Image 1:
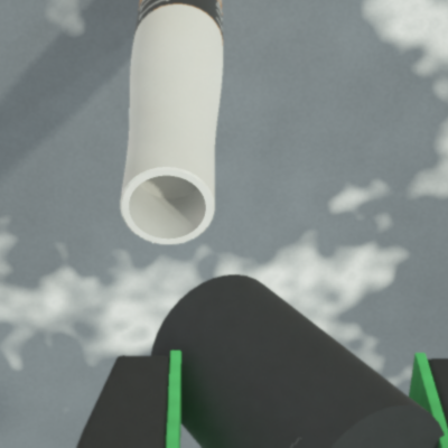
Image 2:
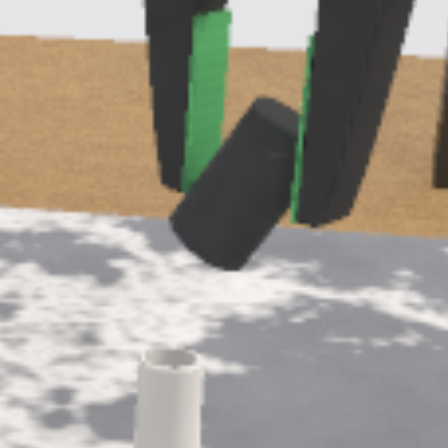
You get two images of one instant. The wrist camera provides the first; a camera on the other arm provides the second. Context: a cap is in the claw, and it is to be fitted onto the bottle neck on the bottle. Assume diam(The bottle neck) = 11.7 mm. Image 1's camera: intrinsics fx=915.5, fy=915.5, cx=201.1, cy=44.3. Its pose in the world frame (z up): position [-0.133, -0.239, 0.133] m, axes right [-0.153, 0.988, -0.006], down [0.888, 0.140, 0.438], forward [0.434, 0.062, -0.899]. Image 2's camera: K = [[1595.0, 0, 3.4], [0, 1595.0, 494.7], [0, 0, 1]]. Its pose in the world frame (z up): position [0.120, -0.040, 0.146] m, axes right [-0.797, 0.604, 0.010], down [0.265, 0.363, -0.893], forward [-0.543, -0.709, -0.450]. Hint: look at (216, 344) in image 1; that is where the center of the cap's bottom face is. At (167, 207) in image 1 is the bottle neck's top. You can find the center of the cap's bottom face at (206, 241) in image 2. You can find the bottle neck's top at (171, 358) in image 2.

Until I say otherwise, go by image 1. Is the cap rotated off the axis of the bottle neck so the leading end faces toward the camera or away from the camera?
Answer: Away
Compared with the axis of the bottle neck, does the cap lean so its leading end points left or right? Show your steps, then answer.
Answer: Leading end at (216, 344)
10 mm back along its center line: (271, 396)
If it were straight, that would be at (217, 423)
The difference has a component of 53.4 px right
At about 10.88 px/mm, that's 53.4 / 10.88 = 4.9 mm
Its rear end leans asin(4.9 / 10) = 29° that way, so its leading end points left
Final answer: Left
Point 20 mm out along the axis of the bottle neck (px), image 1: (159, 322)
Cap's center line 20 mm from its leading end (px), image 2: (275, 150)
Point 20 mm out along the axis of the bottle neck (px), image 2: (178, 250)
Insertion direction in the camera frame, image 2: [-0.01, 0.89, 0.45]
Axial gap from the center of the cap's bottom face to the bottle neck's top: 23.0 mm
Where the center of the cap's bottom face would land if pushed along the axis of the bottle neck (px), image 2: (197, 367)
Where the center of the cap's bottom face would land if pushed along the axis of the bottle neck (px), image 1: (214, 208)
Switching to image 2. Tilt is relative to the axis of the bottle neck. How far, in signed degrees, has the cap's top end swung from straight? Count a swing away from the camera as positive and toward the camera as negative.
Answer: -10°
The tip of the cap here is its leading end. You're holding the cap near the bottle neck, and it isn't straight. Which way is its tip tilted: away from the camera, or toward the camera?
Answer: away
